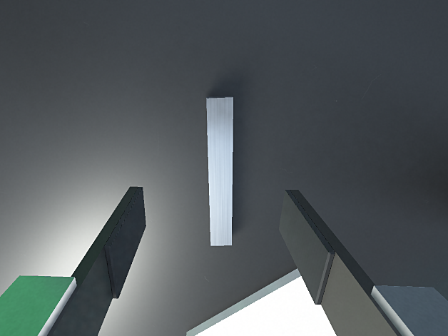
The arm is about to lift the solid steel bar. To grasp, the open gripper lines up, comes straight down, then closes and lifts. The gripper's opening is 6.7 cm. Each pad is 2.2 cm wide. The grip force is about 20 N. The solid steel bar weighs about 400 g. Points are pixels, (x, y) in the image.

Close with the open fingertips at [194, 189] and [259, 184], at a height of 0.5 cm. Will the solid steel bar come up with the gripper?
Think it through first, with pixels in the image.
Way in: clear.
The fingers overlap it by 0.9 cm from their tips.
Width at the pads: 2.3 cm
Once gripped, the pads press on it head-on.
Weight: about 400 g
Center of mass: [220, 178], 1.2 cm horizontally from the middle of where it's gripped
The pads can hold that.
Answer: Yes
